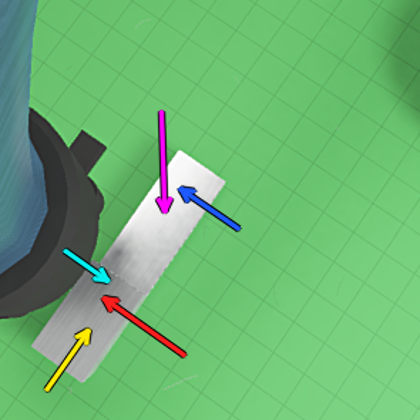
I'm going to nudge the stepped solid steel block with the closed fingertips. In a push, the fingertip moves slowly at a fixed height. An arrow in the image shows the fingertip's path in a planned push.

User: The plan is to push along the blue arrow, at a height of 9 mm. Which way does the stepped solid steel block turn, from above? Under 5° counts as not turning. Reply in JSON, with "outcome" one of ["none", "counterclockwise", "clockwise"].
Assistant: {"outcome": "counterclockwise"}
